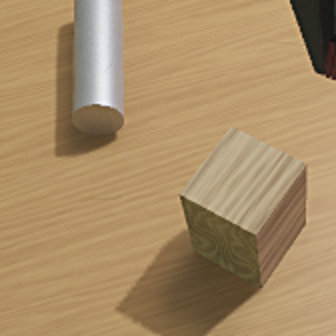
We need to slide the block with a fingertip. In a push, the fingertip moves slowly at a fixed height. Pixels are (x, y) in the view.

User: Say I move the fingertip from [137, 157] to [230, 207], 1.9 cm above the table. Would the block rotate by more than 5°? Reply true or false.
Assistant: false
